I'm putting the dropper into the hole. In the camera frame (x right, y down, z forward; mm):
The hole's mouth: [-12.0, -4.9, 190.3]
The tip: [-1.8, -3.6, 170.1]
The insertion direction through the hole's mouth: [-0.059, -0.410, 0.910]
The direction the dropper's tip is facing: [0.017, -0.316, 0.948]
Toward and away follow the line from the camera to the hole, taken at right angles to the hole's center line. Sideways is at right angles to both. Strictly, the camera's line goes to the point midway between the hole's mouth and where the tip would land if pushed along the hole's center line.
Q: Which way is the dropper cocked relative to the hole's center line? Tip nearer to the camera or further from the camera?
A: Further
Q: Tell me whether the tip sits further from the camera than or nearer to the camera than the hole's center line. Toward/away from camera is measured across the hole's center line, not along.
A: Nearer
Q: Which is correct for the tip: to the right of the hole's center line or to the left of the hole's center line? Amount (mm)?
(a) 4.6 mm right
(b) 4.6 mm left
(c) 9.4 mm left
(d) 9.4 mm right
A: d
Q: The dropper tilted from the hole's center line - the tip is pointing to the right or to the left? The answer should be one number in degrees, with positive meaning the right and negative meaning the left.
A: 4
